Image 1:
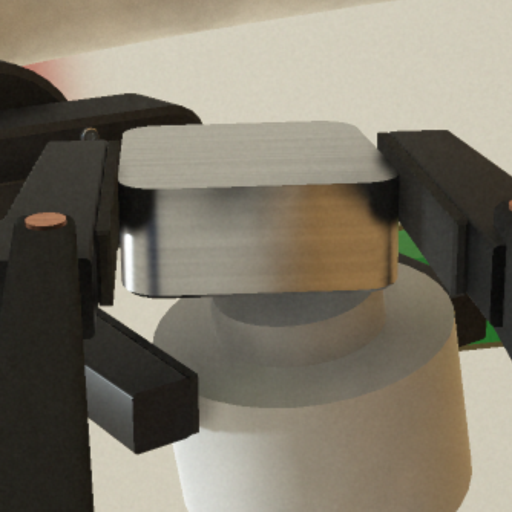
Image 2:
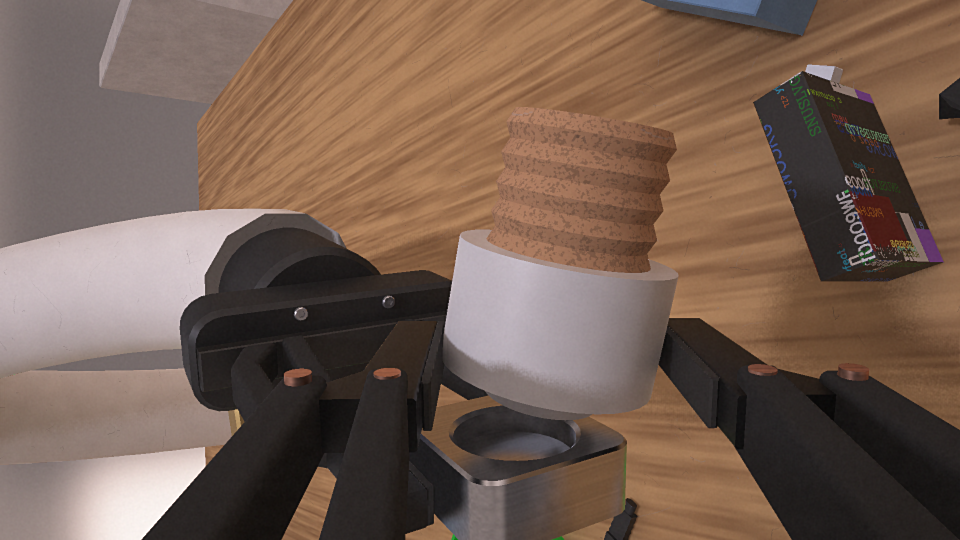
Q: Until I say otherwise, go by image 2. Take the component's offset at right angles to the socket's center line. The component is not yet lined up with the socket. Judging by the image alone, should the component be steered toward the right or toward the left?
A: Toward the left

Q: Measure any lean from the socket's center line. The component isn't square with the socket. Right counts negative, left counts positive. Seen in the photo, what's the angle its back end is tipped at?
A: -10°

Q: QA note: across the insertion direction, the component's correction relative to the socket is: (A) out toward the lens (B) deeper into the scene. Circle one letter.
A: A

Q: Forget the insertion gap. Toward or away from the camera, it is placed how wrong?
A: Too far away from the camera
